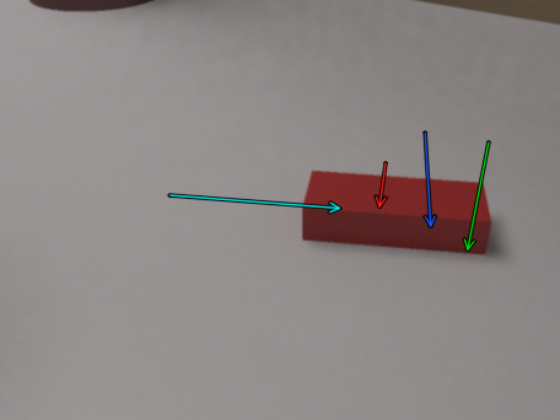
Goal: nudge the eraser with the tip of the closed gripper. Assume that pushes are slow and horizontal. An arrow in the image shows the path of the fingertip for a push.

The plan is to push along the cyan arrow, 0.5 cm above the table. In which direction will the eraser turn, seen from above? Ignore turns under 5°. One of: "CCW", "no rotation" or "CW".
no rotation
